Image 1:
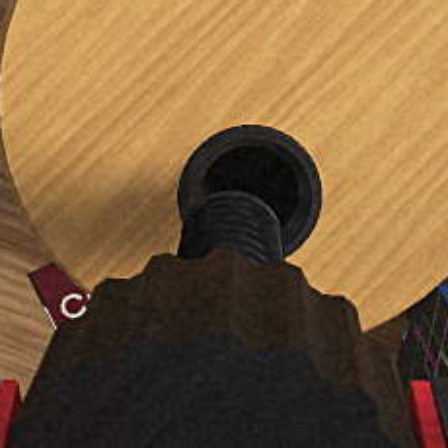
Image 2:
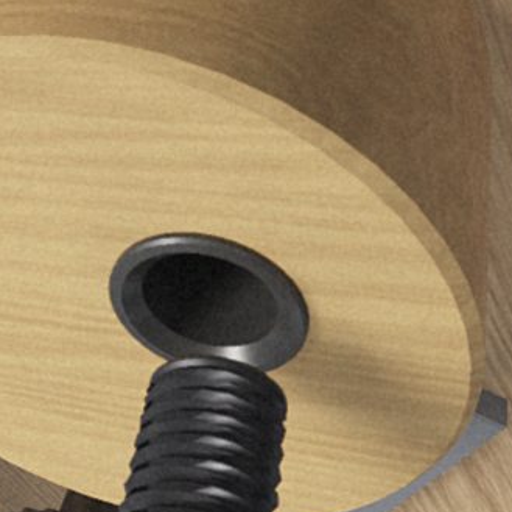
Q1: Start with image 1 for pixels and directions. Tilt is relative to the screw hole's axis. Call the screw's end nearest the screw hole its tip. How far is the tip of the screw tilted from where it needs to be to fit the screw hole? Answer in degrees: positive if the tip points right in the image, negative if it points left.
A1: +6°
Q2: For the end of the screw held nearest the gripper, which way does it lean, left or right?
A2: left
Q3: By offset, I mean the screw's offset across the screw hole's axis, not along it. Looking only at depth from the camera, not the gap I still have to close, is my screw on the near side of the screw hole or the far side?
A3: It's on the far side.
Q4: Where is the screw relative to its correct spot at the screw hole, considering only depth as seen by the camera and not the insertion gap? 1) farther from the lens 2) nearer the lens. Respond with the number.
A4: 1
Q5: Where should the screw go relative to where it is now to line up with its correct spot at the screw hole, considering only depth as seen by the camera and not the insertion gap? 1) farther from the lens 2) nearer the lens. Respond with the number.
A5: 2
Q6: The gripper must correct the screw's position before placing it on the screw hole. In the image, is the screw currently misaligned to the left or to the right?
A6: To the left
